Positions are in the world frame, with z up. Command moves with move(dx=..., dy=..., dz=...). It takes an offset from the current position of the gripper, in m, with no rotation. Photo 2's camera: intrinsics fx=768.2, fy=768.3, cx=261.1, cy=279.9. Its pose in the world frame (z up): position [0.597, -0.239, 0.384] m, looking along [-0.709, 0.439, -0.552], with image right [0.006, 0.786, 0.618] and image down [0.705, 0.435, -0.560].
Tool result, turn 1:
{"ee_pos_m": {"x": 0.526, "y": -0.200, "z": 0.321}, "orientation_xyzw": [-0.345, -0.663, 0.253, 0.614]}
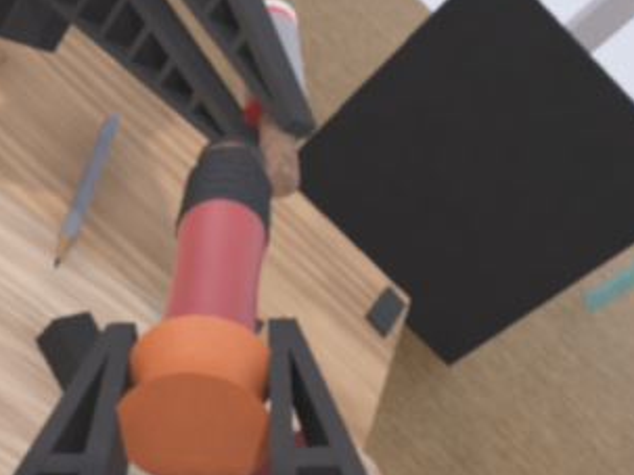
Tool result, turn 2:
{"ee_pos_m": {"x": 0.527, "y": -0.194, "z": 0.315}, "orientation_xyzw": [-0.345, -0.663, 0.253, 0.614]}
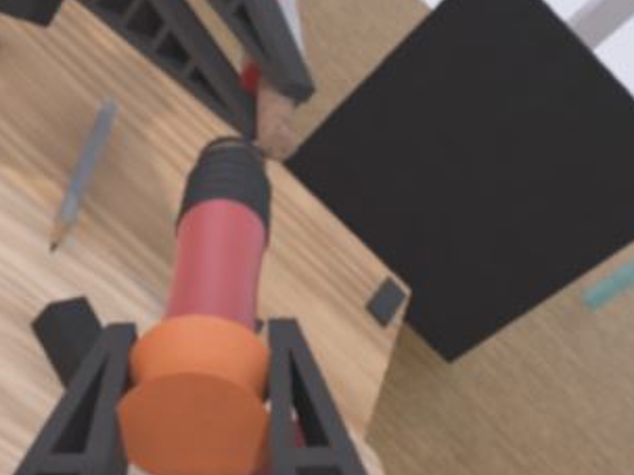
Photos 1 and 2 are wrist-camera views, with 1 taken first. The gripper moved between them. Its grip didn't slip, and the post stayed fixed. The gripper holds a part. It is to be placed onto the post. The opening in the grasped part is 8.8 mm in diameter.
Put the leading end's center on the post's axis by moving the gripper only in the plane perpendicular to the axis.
move(dx=0.000, dy=0.006, dz=0.007)
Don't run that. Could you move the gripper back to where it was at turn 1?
move(dx=-0.001, dy=-0.006, dz=0.006)
